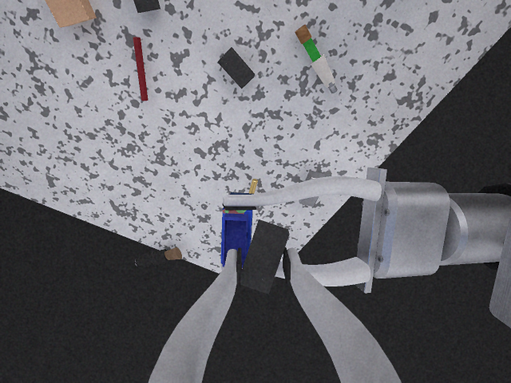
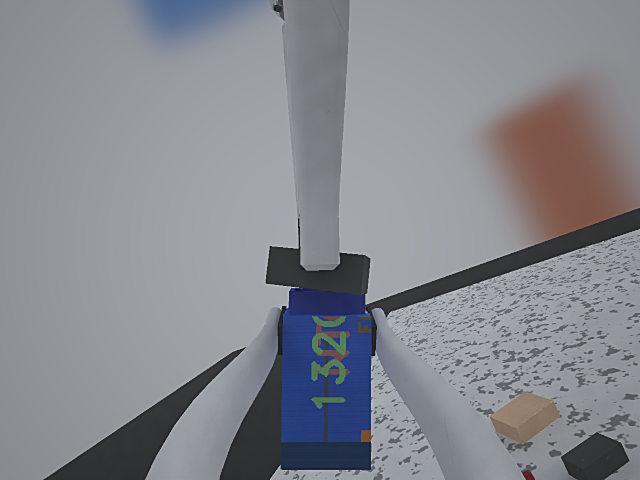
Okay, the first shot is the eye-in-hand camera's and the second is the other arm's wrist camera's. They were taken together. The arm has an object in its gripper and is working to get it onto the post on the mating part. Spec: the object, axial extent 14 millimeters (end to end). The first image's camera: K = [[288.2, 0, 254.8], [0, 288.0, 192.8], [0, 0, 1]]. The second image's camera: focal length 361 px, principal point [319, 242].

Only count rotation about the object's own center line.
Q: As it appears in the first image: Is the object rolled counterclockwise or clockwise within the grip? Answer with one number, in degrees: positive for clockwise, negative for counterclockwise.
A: 19
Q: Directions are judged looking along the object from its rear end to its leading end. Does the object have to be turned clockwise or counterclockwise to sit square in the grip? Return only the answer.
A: counterclockwise
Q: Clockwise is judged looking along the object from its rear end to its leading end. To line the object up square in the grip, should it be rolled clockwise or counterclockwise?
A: counterclockwise
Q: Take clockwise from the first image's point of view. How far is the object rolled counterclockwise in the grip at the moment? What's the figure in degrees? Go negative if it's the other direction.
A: -19
